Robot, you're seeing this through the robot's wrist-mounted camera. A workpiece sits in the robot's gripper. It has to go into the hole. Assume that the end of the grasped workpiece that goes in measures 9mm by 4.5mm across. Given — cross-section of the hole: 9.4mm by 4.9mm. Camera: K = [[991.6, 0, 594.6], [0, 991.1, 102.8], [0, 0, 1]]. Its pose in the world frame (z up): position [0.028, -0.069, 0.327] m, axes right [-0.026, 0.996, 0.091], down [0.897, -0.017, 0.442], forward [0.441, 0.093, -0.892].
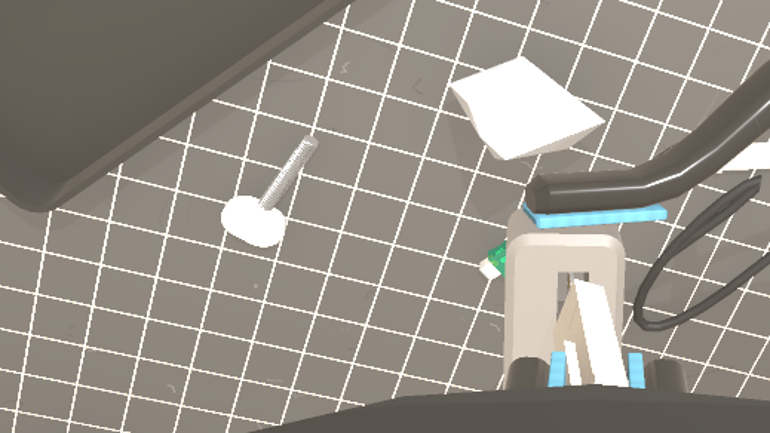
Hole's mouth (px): (572, 300)
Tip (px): (577, 308)
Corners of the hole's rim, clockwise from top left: (557, 271), (589, 272), (587, 328), (556, 328)
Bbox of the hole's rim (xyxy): [556, 271, 589, 328]
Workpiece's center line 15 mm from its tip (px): (588, 364)
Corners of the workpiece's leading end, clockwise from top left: (573, 277), (603, 285), (581, 339), (552, 331)
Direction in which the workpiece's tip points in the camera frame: [-0.11, -0.29, 0.95]
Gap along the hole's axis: 12.4 mm
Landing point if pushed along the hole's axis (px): (573, 277)
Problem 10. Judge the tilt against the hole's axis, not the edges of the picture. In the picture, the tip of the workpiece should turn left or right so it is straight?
right
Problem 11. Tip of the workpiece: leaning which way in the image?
Left
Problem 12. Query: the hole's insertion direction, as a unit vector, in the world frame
[0.26, 0.02, -0.97]
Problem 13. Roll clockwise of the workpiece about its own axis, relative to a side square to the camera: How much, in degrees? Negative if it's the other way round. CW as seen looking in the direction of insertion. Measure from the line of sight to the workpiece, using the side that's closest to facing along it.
30
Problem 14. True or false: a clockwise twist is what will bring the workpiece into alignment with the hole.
False
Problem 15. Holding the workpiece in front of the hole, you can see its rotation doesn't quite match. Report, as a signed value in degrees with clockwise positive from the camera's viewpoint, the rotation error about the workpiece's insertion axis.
+18 degrees
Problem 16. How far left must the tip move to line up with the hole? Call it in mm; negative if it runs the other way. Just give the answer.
0.6
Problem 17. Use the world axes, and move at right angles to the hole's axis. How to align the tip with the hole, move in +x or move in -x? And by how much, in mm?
+x, 3.7 mm
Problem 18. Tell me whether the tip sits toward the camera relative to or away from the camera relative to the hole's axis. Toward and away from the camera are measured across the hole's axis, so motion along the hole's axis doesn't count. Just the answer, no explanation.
Toward
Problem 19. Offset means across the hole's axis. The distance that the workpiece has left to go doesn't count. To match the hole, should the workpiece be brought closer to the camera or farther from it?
Farther
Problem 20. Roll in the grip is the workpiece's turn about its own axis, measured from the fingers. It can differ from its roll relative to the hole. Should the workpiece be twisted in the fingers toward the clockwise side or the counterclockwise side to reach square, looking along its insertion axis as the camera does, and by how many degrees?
the counterclockwise side, 20 degrees
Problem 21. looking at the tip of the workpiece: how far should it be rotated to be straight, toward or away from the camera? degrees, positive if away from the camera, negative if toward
+6°
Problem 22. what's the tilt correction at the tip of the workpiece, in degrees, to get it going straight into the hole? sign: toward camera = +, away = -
-6°
